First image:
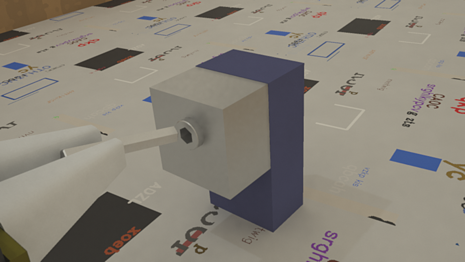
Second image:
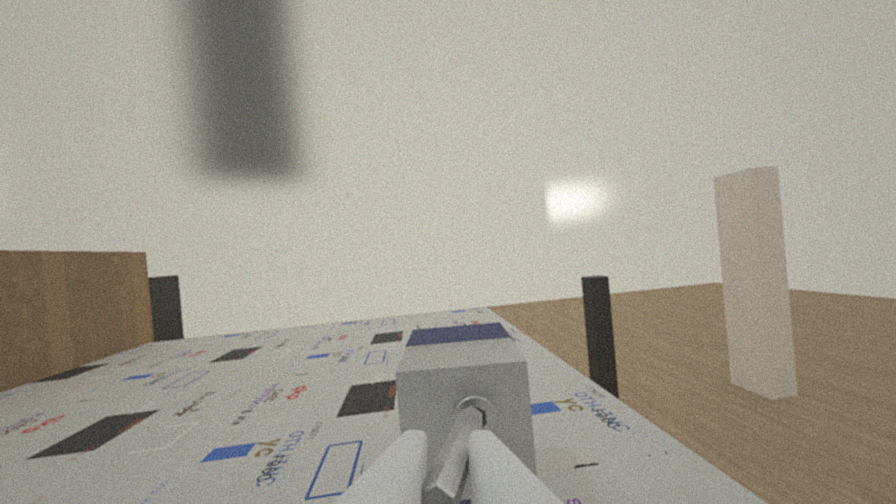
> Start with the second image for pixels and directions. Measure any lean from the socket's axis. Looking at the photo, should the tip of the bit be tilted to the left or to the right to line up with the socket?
To the left.

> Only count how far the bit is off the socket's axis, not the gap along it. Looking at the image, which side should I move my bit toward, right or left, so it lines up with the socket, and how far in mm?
Right, 1 mm

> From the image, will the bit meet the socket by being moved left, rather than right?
No

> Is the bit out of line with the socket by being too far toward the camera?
Yes

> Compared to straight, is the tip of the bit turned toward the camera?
No

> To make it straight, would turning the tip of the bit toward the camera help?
Yes

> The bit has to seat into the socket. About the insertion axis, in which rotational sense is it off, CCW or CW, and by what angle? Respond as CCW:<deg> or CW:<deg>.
CW:5
